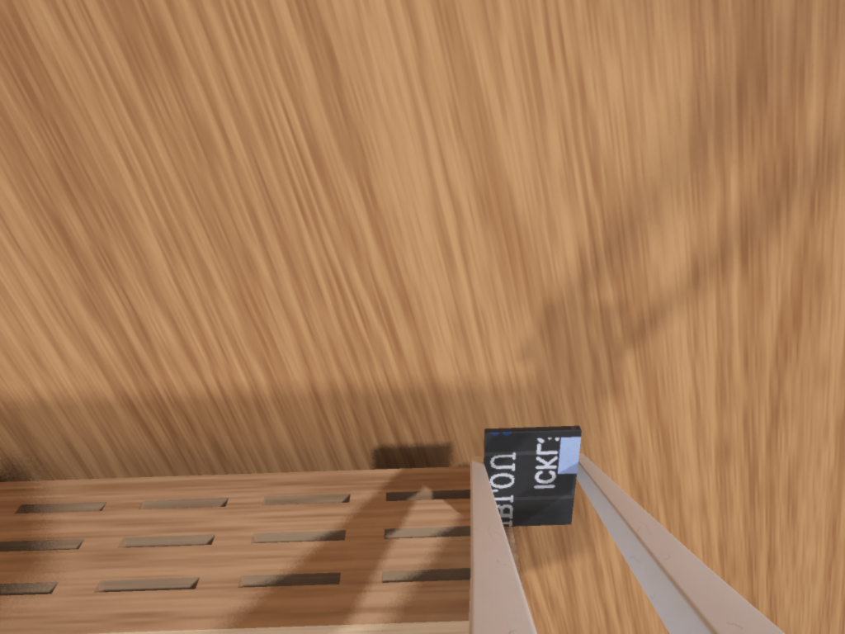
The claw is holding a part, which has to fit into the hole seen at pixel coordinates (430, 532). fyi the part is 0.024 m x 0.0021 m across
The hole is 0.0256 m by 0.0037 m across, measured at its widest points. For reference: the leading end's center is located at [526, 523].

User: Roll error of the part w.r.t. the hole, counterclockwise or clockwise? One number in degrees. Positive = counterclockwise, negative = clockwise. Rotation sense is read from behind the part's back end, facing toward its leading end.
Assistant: 0
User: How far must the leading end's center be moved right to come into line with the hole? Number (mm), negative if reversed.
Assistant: -26.1
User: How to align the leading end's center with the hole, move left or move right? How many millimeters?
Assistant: 26.1 mm left
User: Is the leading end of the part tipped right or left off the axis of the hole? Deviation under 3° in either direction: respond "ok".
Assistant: ok
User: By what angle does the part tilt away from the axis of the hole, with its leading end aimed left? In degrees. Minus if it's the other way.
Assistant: 0
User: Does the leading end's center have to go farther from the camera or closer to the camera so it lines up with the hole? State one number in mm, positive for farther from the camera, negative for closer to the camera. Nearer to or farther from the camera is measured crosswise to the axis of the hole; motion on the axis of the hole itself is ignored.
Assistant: -3.1
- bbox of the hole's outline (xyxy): [383, 525, 477, 538]
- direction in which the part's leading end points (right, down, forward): [0.03, 0.89, 0.46]
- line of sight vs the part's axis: 45°
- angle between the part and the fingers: 70°
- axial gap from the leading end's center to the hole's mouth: 1.7 mm
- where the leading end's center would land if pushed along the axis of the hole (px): [526, 528]
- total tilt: 0°
